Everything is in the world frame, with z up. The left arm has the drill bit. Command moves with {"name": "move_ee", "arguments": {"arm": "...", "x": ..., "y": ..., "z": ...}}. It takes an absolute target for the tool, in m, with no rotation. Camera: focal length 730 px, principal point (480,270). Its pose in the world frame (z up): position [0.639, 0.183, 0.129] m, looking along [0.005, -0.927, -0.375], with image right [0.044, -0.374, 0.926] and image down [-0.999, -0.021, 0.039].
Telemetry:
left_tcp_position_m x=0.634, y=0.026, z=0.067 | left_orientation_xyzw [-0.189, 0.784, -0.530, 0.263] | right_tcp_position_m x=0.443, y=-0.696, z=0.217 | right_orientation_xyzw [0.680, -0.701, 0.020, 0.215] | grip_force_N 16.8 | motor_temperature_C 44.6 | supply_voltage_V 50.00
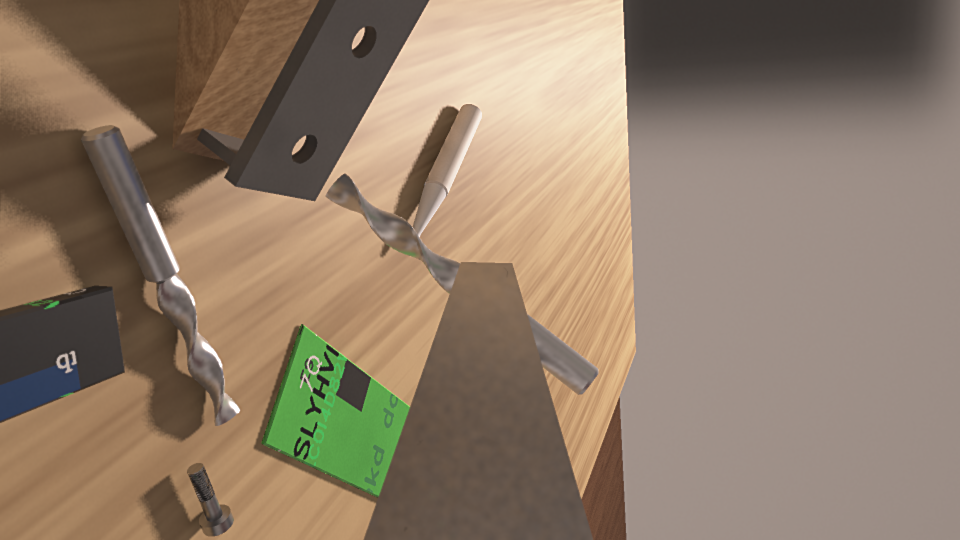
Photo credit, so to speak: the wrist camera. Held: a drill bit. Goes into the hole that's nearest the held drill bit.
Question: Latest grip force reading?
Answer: 16.8 N
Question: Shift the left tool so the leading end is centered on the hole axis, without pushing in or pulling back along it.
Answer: {"name": "move_ee", "arguments": {"arm": "left", "x": 0.637, "y": 0.029, "z": 0.069}}
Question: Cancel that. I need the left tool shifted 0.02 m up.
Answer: {"name": "move_ee", "arguments": {"arm": "left", "x": 0.634, "y": 0.026, "z": 0.087}}
